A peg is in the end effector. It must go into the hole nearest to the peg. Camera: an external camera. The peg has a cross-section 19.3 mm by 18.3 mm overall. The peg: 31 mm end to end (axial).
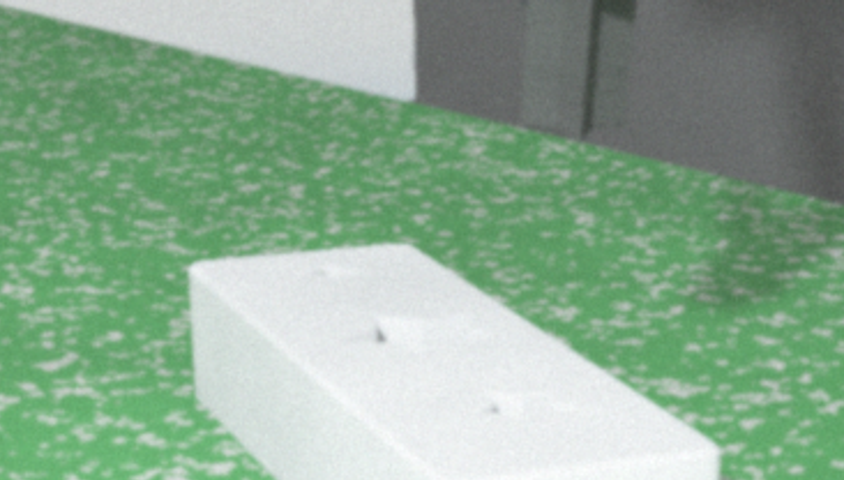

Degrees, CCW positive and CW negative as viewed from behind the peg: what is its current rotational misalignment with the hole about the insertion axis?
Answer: 7°
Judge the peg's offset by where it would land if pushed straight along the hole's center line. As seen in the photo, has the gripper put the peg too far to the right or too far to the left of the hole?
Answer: It has put it too far to the right.
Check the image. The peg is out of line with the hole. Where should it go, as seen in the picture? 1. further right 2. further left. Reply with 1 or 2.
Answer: 2
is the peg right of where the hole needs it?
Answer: yes
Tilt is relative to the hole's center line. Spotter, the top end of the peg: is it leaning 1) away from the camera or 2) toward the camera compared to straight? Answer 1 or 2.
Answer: 2
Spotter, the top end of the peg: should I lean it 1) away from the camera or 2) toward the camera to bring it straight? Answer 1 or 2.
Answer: 1
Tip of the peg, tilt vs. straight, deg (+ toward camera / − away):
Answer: -17°
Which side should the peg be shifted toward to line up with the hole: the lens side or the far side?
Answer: the lens side
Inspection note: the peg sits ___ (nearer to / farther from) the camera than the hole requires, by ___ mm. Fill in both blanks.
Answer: Farther from, 15 mm
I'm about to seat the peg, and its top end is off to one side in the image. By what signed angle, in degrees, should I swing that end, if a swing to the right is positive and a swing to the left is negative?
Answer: -4°
